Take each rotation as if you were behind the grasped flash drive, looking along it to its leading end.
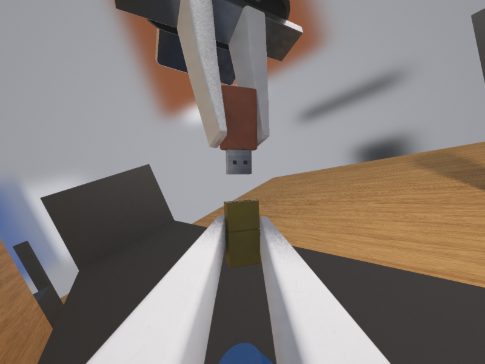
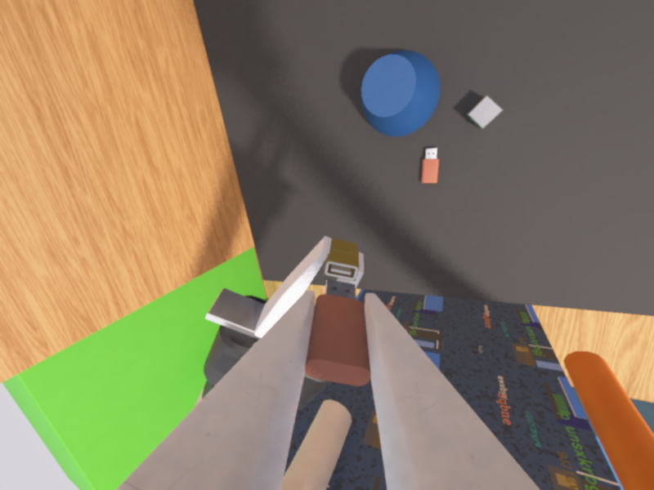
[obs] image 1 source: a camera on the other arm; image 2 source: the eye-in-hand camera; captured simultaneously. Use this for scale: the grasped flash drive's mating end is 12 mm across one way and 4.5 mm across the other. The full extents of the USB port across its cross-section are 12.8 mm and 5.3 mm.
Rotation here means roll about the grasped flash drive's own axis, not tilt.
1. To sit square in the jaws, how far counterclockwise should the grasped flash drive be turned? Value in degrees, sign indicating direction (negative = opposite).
10
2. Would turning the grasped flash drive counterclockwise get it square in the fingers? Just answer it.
yes
